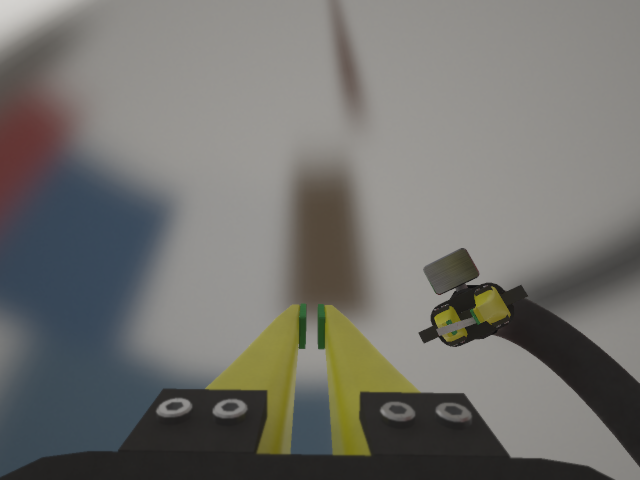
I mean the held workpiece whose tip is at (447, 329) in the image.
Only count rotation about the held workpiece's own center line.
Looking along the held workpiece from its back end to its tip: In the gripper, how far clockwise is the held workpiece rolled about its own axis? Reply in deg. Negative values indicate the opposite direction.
-6
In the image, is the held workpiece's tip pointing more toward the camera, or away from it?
toward
